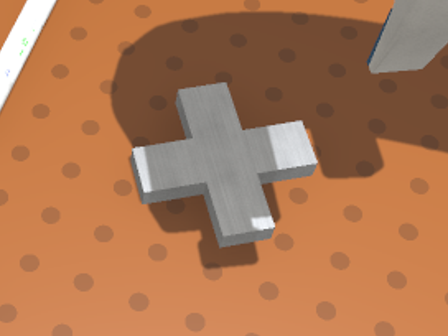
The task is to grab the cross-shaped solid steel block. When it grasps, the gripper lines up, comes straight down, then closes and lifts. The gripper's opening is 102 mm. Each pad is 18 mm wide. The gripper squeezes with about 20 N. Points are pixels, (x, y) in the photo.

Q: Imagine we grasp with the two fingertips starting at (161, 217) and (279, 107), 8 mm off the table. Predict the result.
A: It's held firmly, and lifts cleanly.
